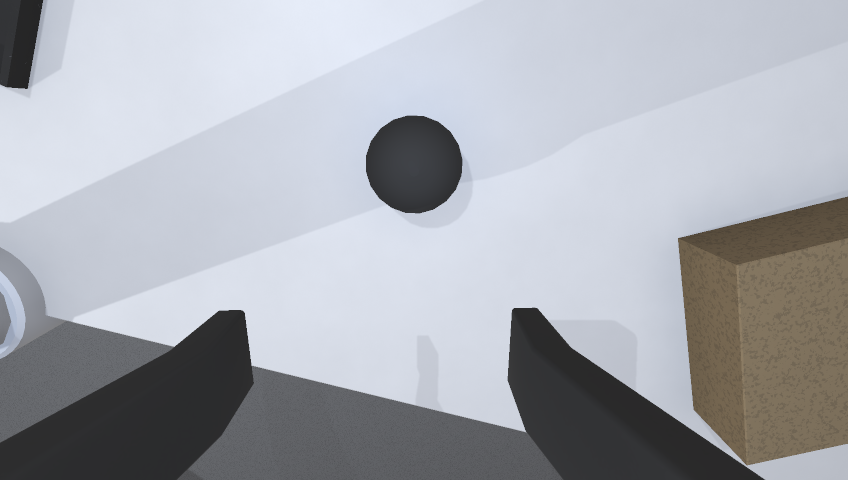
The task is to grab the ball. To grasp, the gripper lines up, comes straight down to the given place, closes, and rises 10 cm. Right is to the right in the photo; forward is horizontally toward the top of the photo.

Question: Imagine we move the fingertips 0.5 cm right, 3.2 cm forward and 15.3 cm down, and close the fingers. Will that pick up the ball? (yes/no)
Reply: yes

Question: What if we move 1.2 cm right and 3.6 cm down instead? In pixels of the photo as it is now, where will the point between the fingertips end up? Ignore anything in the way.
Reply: [422, 294]

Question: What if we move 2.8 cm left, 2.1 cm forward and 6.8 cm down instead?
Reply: [323, 217]

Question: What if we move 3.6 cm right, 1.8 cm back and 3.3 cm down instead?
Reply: [487, 343]

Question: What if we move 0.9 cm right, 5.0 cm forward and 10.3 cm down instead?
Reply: [414, 140]
